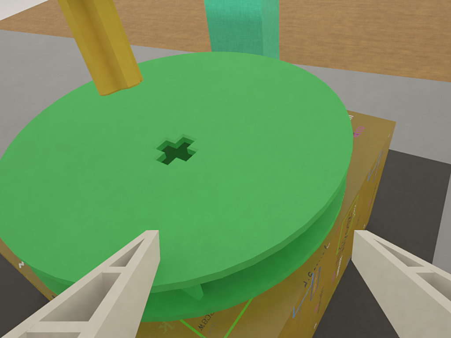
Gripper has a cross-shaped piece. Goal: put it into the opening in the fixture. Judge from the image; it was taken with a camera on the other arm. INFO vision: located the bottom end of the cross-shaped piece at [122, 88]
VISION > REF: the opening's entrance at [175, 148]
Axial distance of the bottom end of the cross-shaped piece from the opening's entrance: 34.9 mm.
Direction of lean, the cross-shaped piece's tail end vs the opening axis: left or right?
left

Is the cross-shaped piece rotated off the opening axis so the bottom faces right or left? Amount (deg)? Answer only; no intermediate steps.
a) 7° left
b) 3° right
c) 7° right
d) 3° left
b

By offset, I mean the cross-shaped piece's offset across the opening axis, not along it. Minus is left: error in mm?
-13.8 mm

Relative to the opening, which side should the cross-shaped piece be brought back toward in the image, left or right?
Right

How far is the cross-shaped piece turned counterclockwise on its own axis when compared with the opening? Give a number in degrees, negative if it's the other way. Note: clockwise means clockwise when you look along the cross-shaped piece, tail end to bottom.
0

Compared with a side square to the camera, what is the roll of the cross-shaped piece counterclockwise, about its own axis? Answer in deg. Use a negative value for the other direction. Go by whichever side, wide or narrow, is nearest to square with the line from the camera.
32

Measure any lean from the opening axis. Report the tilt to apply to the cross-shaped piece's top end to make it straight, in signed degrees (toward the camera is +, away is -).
+20°

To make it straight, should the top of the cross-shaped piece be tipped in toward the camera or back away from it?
It should be tipped 20 degrees in toward the camera.

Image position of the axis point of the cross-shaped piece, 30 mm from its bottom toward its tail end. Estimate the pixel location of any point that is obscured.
[90, 11]

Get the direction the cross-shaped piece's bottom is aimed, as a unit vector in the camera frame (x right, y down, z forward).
[0.28, 0.88, 0.39]

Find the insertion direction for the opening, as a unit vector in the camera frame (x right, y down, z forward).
[0.12, 0.73, 0.68]

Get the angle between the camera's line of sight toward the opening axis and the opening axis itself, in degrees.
53°

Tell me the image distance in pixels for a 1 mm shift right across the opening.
2.1

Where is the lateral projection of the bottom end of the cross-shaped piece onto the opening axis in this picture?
[156, 83]

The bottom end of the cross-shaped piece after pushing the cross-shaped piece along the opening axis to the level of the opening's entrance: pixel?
[146, 152]
